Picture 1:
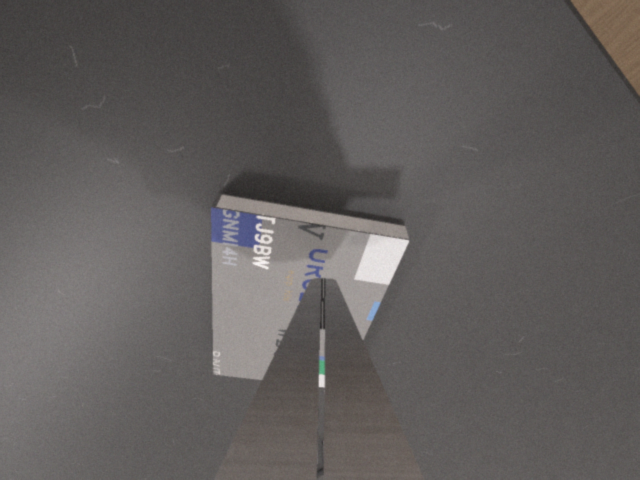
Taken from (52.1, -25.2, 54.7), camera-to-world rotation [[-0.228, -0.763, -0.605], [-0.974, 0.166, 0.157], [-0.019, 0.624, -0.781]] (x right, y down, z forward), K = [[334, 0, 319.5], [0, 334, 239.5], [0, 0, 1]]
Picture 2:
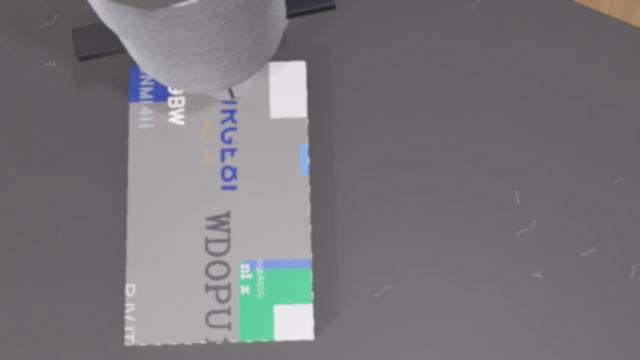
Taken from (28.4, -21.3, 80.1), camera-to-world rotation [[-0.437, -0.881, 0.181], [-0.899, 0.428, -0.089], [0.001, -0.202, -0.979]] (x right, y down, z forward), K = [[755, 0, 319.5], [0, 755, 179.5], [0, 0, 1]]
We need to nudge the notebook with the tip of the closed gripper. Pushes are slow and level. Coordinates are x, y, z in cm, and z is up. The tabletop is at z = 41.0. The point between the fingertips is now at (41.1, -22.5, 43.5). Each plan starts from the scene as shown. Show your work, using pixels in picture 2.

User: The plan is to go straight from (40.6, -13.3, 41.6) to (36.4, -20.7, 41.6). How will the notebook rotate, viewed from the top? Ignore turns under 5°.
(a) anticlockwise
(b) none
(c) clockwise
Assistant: Center of mass: (219, 199)
Path: (78, 189) to (241, 199)
Looking along the push, its line passes 0.1 cm left of the center of mass.
That leaves almost no lever to turn it.
Answer: b

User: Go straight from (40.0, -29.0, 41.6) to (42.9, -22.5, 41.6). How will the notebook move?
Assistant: Center of mass: (219, 199)
Path: (354, 74) to (222, 78)
Looking along the push, its line passes 6.6 cm right of the center of mass.
Pushing on the right turns it counterclockwise.
Answer: It slides, and turns counterclockwise by about 25° (seen from above).

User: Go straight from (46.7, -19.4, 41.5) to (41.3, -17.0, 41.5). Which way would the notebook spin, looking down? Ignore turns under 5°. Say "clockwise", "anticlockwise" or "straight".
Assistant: Center of mass: (219, 199)
Path: (141, 41) to (139, 148)
Looking along the push, its line passes 4.2 cm right of the center of mass.
Pushing on the right turns it counterclockwise.
Answer: anticlockwise

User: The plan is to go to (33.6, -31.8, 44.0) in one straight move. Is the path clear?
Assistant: Path of the gripper's tip: (232, 95) to (465, 145)
Height above the table: 2.5 cm to 3.0 cm
Nothing is in the way.
Answer: Yes

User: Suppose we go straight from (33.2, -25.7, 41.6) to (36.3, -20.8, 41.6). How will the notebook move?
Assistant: Center of mass: (219, 199)
Path: (355, 213) to (245, 200)
Looking along the push, its line passes 0.1 cm right of the center of mass.
That leaves almost no lever to turn it.
Answer: It slides along with almost no turn.
